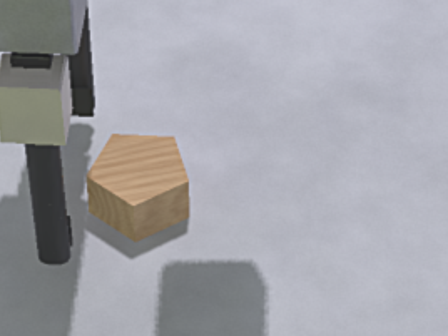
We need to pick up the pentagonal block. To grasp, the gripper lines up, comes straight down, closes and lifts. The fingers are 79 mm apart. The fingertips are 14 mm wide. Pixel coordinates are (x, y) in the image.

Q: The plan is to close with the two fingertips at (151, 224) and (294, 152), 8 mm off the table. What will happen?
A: A finger hits the pentagonal block on the way in.
